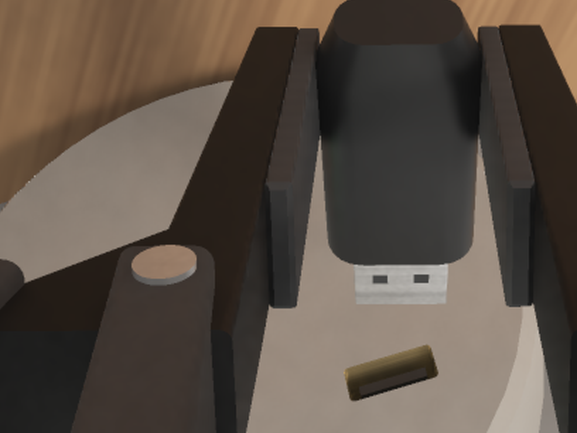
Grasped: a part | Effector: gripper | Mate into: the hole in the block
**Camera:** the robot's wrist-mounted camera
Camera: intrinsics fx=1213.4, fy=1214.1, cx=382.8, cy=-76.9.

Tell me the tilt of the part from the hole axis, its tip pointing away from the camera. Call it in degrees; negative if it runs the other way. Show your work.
Tip at (400, 290)
30 mm back along its center line: (399, 138)
If it were straight, that would be at (367, 145)
The difference has a component of 0.5 px away from the camera
At about 6.58 px/mm, that's 0.5 / 6.58 = 0.1 mm
Its tail end leans asin(0.1 / 30) = 0° that way
So: 0
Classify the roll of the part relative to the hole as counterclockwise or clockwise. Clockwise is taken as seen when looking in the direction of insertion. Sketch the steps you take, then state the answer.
Across its tip, its midline runs from (355, 290) to (446, 290)
Matched to the hole, that would run from (356, 299) to (444, 281)
So it's rolled about 13° clockwise
So: clockwise
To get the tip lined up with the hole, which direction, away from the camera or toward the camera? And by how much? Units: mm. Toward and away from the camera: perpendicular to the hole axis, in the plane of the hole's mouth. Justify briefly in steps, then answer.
Tip at (400, 290), hole at (390, 372)
Gap along the axis ≈ 15.3 mm
Pushed straight in, it lands at (415, 352)
Its miss has a component of 13.5 px away from the camera
Scale that way ≈ 6.5 px/mm
Offset = 13.5 / 6.5 = 2.1 mm
So: toward, 2.1 mm
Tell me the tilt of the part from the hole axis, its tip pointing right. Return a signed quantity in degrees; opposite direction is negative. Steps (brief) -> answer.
Tip at (400, 290)
30 mm back along its center line: (399, 138)
If it were straight, that would be at (367, 145)
The difference has a component of 32.9 px right
At about 8.53 px/mm, that's 32.9 / 8.53 = 3.9 mm
Its tail end leans asin(3.9 / 30) = 7° that way, so its tip points left
So: -7
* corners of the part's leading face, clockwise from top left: (356, 276), (445, 275), (446, 304), (355, 305)
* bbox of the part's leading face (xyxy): [355, 275, 446, 305]
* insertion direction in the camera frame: [0.14, 0.76, 0.64]
